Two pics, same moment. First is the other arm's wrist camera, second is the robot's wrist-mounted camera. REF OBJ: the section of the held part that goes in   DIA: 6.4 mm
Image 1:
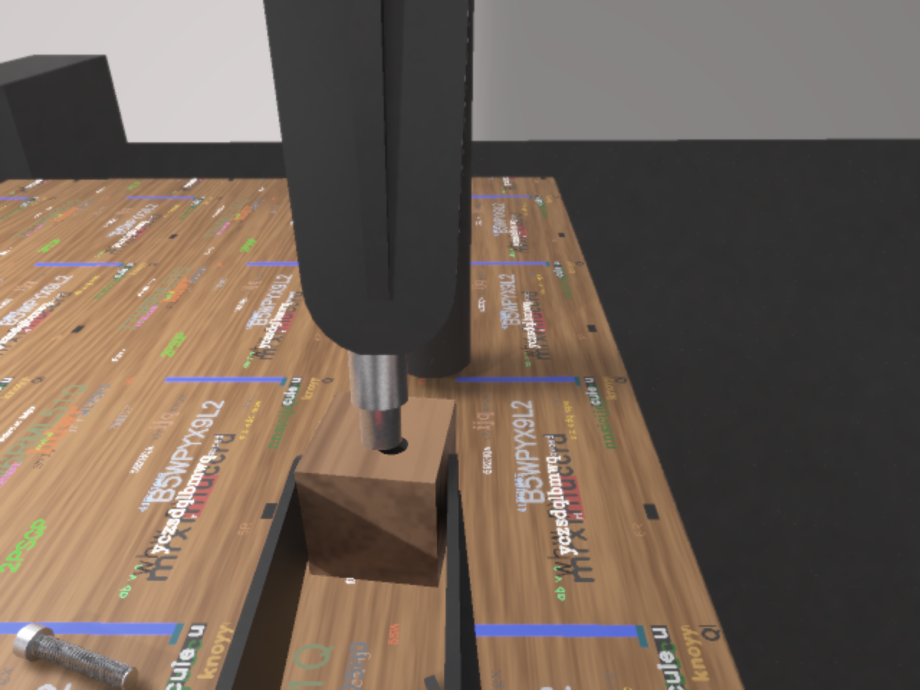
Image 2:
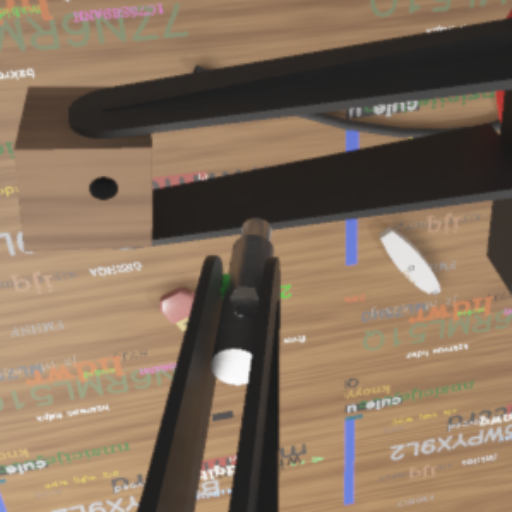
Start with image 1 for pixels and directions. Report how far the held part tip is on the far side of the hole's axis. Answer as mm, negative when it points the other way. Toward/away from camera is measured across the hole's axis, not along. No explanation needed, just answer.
-33.4

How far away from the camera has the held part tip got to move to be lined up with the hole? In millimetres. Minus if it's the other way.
33.4

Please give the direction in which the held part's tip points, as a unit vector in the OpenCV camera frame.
[0.01, 0.96, 0.28]

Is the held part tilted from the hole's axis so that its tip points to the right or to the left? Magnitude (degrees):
1° left

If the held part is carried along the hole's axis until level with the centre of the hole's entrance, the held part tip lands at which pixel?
(390, 562)

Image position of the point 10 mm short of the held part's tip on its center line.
(378, 381)

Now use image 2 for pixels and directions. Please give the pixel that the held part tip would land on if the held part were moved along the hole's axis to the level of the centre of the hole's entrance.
(243, 161)

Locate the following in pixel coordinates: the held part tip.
(256, 229)

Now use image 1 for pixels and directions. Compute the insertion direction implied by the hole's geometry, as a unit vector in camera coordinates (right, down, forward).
[0.01, 0.87, 0.49]

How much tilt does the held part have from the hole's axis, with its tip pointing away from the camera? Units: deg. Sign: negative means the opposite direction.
-13

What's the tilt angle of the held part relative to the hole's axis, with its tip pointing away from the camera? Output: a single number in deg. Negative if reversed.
-13

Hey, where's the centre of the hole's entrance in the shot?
(392, 445)

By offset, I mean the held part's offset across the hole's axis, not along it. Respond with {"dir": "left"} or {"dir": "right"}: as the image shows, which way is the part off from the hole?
{"dir": "left"}

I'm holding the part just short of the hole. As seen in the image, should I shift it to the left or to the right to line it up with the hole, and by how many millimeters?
To the right, 1.9 mm

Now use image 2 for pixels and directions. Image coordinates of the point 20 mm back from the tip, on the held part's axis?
(246, 295)

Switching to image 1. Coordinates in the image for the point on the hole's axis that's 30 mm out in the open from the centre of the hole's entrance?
(384, 322)

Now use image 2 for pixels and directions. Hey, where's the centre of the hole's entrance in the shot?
(103, 188)

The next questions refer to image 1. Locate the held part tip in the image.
(381, 441)

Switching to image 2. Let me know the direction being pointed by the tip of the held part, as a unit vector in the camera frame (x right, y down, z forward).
[0.03, -0.53, 0.85]

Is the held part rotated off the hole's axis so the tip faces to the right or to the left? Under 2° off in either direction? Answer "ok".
right
